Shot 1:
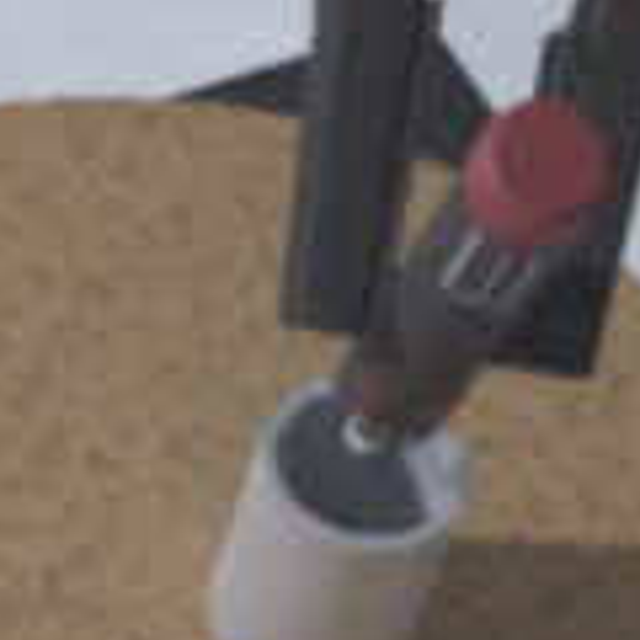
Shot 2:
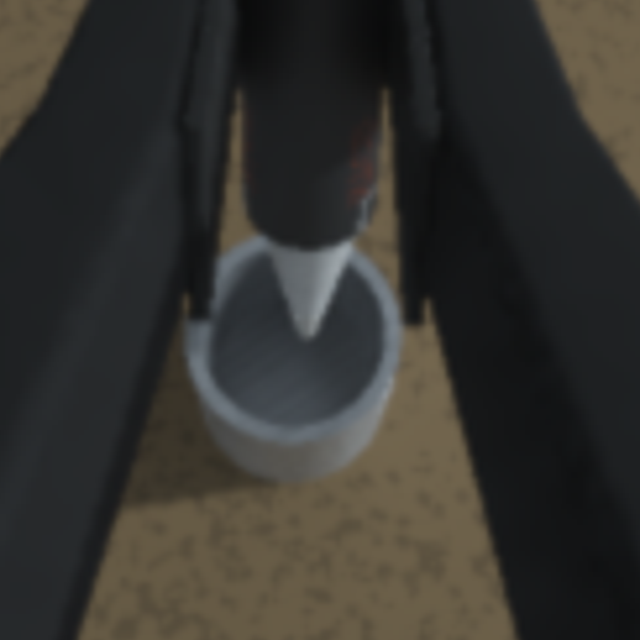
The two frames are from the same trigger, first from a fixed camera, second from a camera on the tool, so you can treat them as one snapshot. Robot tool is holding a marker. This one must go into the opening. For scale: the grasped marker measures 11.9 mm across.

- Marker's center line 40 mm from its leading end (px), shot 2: (313, 37)
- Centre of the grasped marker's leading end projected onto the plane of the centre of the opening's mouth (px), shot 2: (306, 337)
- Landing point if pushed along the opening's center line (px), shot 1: (352, 457)
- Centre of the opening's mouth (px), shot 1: (364, 463)
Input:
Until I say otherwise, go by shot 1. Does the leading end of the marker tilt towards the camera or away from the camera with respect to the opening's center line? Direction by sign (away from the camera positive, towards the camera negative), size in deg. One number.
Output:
+21
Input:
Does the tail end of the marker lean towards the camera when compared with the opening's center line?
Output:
Yes
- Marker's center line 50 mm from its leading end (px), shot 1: (452, 302)
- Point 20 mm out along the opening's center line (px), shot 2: (294, 278)
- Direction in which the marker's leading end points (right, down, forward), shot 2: [-0.04, 0.71, 0.71]
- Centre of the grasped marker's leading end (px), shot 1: (356, 445)
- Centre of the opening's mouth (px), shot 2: (293, 333)
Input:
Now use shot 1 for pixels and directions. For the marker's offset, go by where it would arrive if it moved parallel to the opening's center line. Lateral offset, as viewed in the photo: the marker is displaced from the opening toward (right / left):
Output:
Left
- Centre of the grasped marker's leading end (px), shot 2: (306, 333)
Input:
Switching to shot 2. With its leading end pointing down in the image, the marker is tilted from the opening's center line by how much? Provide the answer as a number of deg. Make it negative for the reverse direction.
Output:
+22
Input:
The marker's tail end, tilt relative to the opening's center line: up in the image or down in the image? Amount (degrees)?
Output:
Up, 22 degrees
